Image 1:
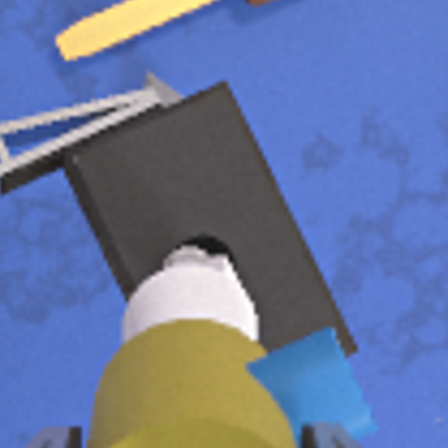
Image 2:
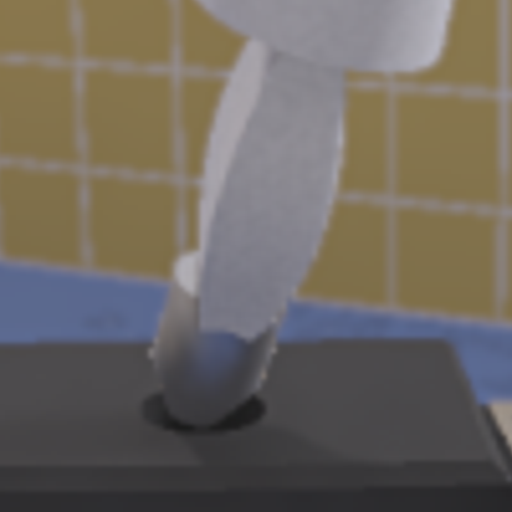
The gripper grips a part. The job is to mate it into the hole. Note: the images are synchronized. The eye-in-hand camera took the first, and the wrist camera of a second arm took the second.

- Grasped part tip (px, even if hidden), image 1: (189, 268)
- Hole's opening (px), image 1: (203, 267)
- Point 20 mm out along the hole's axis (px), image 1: (217, 255)
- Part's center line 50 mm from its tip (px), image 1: (190, 372)
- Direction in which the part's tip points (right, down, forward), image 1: [0.00, -0.18, 0.98]
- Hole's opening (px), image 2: (202, 408)
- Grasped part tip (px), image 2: (193, 409)
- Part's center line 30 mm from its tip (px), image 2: (305, 46)
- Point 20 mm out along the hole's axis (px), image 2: (201, 150)
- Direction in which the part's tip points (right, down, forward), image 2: [-0.25, 0.88, 0.41]
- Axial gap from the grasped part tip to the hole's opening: 0.8 mm
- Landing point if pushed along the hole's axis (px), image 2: (193, 419)
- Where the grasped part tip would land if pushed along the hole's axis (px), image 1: (188, 269)
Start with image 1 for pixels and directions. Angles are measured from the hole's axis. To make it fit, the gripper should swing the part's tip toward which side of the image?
Left
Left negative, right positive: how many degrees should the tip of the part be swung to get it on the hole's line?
-4.3°
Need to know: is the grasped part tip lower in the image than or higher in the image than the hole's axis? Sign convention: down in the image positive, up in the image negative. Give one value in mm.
0.3
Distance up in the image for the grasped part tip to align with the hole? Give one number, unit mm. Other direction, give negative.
0.3
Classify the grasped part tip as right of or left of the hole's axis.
Left
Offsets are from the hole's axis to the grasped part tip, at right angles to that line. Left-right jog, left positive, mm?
-2.3 mm
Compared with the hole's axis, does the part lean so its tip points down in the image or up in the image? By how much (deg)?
Up, 18.5°
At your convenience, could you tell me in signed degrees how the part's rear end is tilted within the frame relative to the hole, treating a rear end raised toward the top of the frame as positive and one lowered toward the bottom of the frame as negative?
-18.5°
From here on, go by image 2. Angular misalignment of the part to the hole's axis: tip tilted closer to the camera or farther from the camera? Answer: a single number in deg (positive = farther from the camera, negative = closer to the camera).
12.2
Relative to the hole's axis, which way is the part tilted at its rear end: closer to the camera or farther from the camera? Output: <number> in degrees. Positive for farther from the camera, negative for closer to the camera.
-12.2
